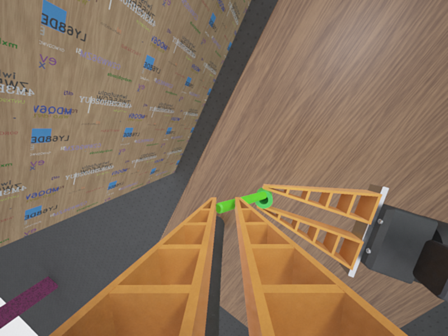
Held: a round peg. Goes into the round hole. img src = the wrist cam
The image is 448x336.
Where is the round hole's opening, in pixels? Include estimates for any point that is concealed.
(263, 199)
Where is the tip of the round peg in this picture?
(264, 194)
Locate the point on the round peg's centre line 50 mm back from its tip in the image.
(238, 202)
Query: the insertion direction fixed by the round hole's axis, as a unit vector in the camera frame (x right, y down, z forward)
[0.24, -0.02, 0.97]
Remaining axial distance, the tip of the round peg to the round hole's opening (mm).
Hard to tell when looking along the axis: roughly 0 to 7 mm. A look from the side would settle it.
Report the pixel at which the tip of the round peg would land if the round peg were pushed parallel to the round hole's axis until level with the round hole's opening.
(264, 194)
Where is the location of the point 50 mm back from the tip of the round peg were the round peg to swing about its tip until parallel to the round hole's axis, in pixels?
(262, 205)
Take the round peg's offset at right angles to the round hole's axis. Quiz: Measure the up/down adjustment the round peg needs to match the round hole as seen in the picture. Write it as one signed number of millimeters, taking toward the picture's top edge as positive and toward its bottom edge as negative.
-6.3 mm
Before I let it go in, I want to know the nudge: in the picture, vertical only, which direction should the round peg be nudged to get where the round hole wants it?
Down
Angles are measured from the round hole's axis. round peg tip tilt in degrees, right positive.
25
